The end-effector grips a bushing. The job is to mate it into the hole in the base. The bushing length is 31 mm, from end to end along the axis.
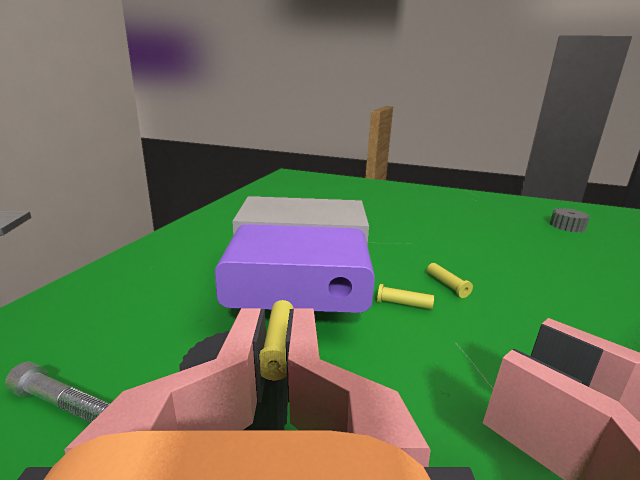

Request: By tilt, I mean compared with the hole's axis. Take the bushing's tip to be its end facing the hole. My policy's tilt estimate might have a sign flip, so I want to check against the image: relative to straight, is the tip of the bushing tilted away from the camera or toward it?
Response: The tip is tilted away from the camera.
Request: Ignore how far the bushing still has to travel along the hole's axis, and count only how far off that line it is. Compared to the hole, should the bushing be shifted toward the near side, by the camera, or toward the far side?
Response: Toward the far side, 7 mm.
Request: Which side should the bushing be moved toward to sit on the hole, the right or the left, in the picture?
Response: right
